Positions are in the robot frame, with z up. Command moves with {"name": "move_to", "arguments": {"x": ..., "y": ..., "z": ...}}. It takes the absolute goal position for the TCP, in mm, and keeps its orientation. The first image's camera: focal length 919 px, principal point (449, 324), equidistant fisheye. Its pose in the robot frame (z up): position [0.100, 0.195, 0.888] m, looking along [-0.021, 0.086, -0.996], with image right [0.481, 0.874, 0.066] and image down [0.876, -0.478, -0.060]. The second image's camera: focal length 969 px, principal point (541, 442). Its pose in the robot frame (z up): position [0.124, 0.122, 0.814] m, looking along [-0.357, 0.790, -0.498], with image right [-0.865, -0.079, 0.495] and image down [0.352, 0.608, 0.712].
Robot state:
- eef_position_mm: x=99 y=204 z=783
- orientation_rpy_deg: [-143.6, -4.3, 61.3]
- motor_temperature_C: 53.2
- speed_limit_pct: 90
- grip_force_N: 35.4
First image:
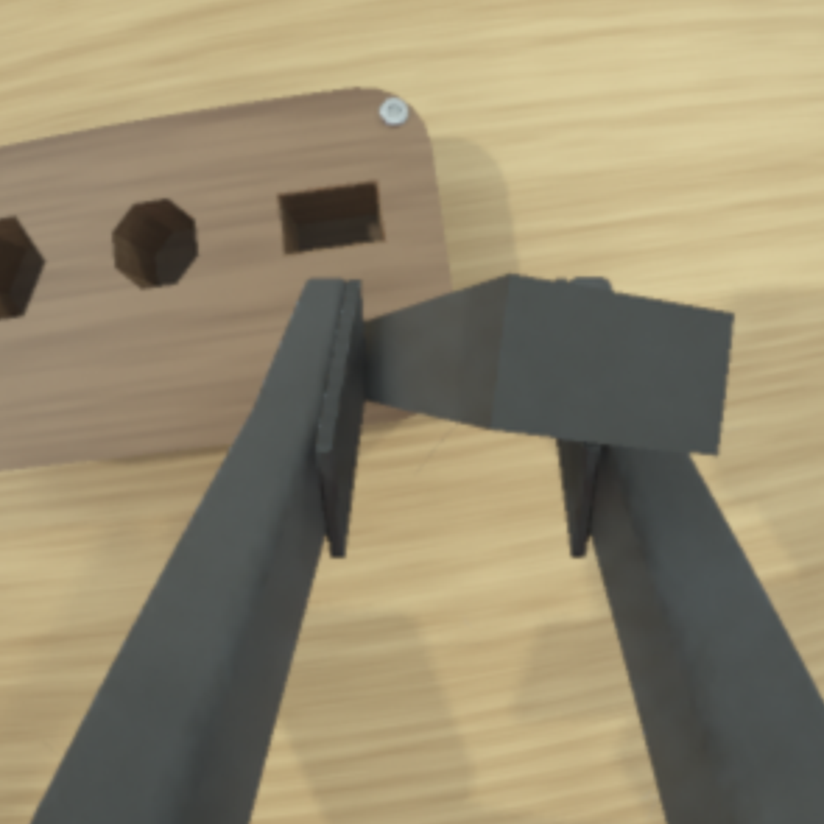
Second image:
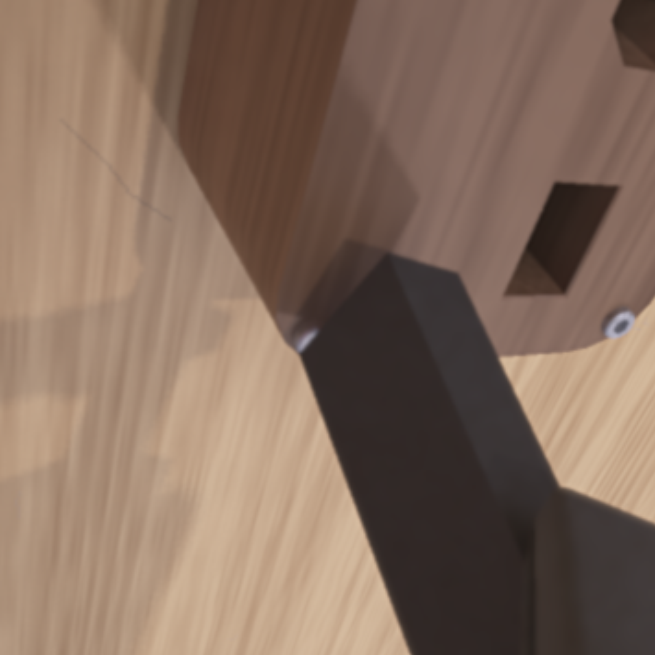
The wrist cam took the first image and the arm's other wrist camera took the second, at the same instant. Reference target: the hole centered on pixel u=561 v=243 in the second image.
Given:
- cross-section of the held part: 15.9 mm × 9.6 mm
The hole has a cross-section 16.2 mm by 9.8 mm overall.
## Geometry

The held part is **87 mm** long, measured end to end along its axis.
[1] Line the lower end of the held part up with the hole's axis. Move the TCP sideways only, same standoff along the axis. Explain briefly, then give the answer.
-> Now at x=99 y=204 z=783
Move by x=-26 y=4 z=0
x: 99 - 26 = 73
y: 204 + 4 = 208
z: 783 + 0 = 783
Answer: {"name": "move_to", "arguments": {"x": 73, "y": 208, "z": 783}}

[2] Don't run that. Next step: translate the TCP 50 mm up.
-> {"name": "move_to", "arguments": {"x": 99, "y": 204, "z": 833}}
